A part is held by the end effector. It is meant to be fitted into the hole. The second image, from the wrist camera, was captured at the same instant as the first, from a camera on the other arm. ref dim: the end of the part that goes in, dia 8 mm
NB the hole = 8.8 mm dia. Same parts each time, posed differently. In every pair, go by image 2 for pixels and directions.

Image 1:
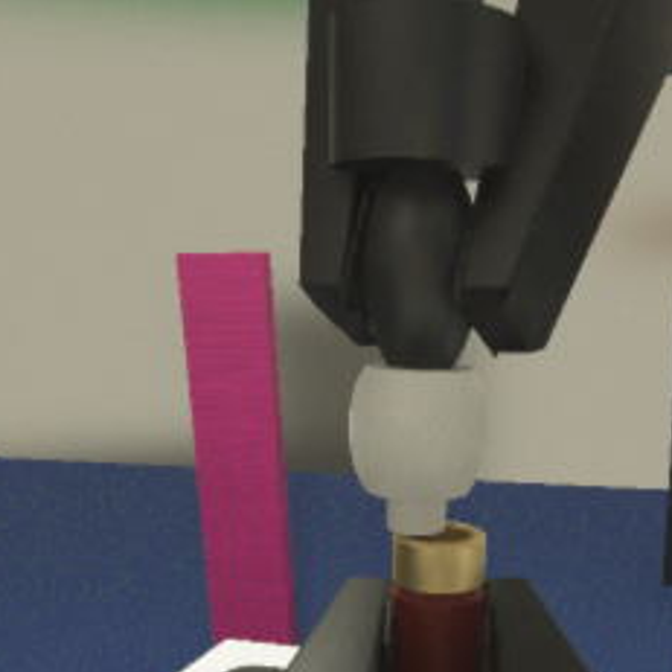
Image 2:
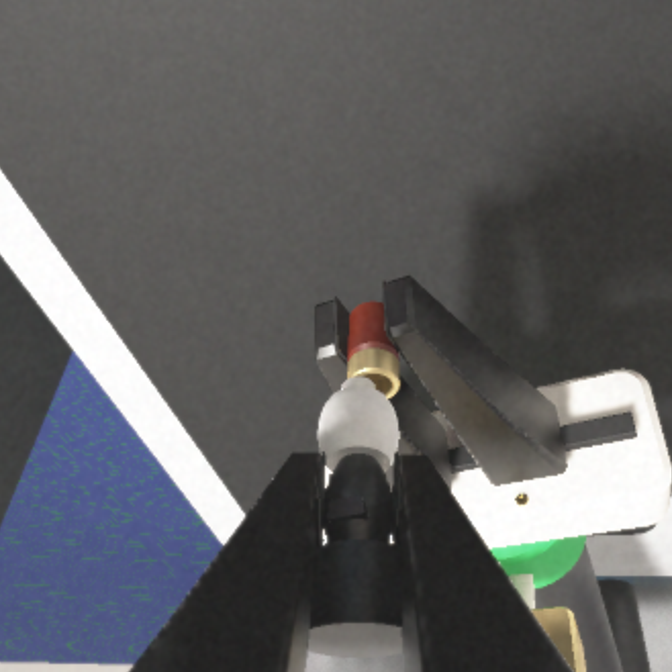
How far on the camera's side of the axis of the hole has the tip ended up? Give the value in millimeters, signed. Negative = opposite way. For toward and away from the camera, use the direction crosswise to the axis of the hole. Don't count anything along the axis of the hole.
+0.1

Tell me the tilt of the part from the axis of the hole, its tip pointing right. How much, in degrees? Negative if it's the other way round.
-1

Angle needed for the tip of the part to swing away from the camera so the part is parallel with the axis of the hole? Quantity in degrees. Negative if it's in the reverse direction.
0
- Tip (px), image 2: [358, 386]
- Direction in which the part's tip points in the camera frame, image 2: [0.00, -0.84, 0.55]
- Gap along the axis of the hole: 0.2 mm

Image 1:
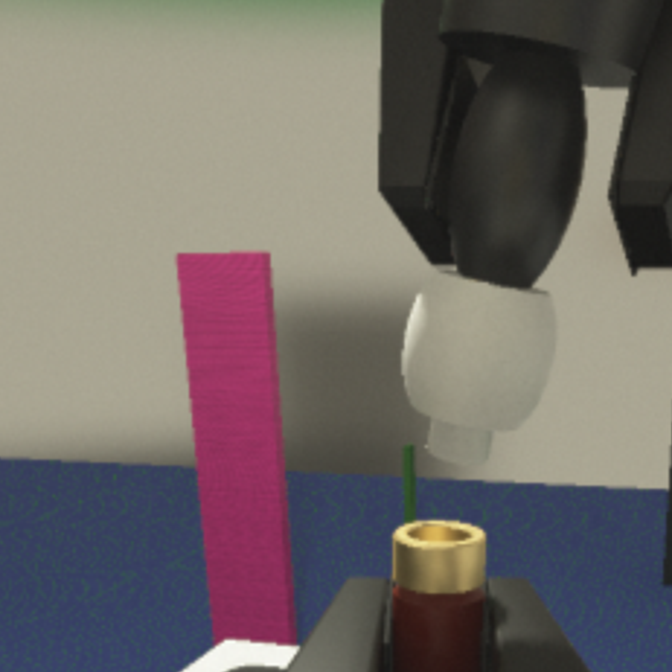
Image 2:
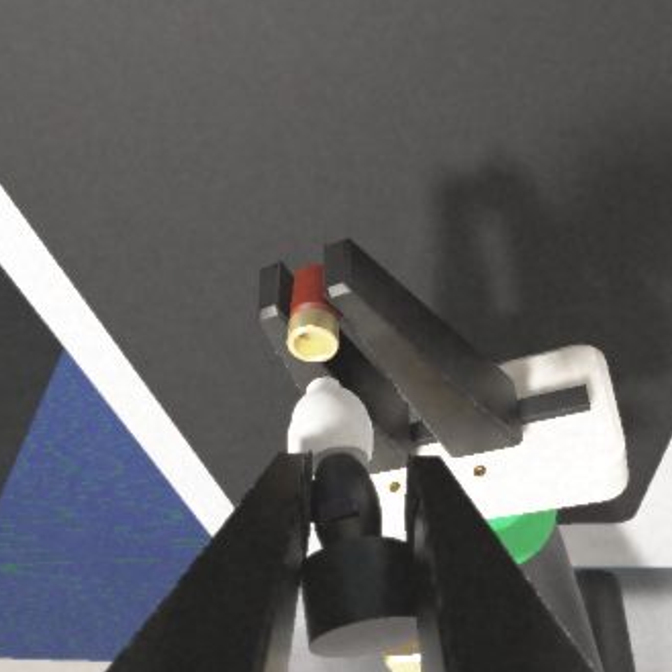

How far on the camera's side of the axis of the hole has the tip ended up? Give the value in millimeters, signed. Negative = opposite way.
-1.9

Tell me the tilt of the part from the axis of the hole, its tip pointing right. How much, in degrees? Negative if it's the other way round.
-11
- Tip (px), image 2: [323, 387]
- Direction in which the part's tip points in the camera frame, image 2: [-0.18, -0.82, 0.54]
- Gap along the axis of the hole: 11.2 mm

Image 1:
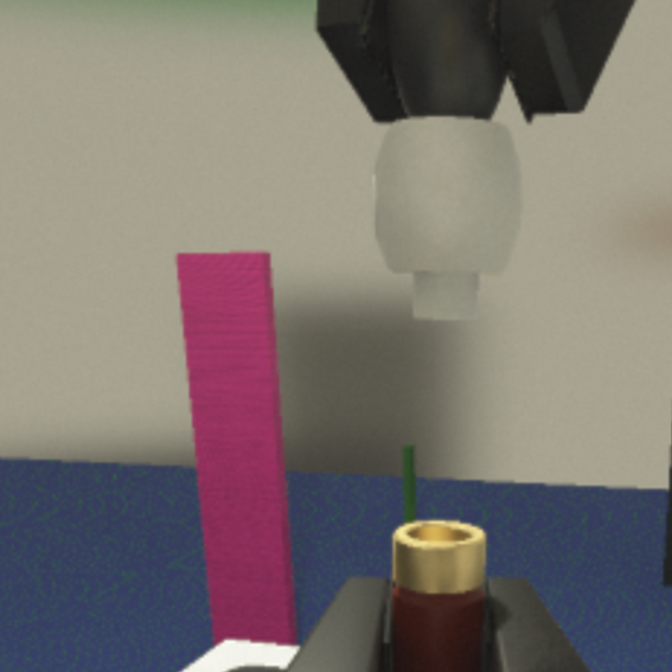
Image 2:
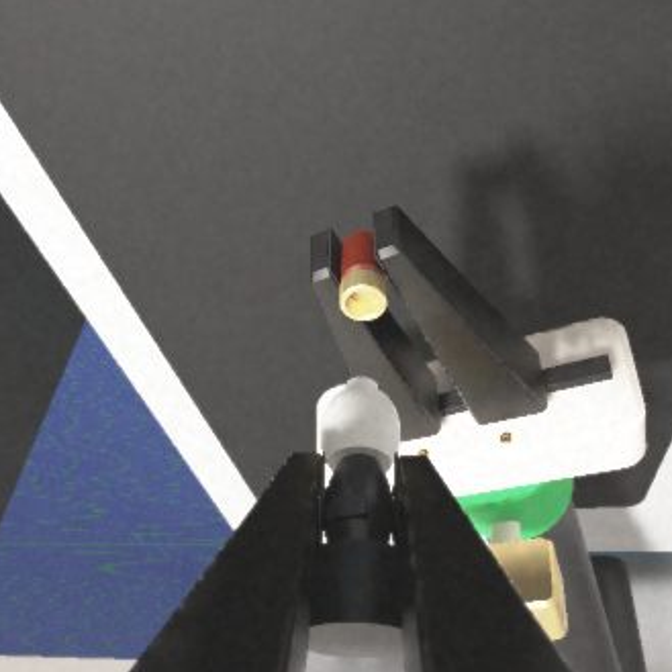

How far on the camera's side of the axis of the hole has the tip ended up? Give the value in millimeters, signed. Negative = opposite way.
0.0

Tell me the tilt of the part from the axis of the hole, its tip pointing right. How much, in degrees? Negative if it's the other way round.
0

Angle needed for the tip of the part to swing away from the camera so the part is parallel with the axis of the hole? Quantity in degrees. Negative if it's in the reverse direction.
0
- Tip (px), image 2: [361, 387]
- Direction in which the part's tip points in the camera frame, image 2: [0.02, -0.84, 0.55]
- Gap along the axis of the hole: 27.8 mm
